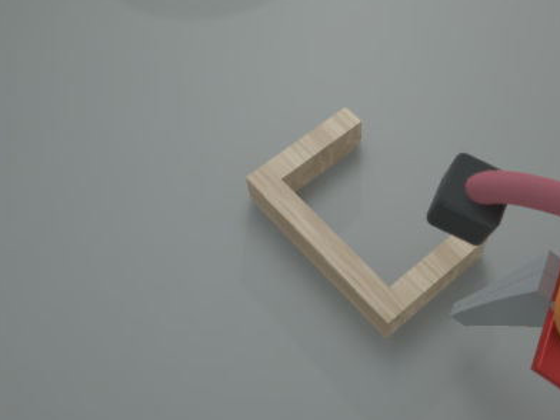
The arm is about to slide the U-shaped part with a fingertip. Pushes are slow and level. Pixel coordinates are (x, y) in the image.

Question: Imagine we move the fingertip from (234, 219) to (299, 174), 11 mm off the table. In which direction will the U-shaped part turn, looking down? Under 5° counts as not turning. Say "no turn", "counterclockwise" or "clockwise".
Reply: clockwise
